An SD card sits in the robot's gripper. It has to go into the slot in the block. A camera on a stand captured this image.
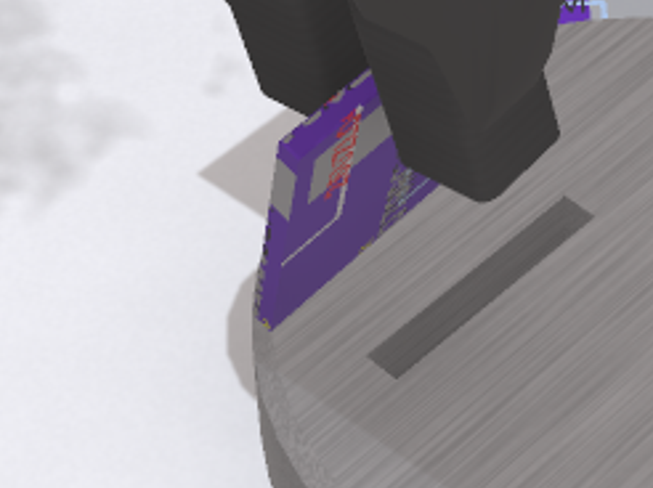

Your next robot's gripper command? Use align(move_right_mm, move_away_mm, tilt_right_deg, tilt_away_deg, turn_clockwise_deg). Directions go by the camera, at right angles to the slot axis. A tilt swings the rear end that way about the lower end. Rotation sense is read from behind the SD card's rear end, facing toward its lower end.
align(10.3, 3.1, -7, 15, 1)
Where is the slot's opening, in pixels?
[483, 284]
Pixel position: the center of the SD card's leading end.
[364, 235]
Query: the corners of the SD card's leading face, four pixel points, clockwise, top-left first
[252, 315], [453, 143], [470, 159], [270, 332]
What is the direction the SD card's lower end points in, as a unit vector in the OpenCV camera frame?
[-0.18, 0.50, 0.85]
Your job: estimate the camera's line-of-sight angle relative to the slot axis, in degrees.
39 deg
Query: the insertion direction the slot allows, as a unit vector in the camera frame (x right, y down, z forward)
[-0.04, 0.71, 0.71]
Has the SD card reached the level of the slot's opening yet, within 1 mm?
No
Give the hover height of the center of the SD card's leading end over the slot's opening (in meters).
0.0108 m
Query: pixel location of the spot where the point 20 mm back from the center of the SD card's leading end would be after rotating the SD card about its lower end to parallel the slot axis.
[357, 73]
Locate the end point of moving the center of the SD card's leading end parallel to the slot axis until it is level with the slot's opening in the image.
[367, 314]
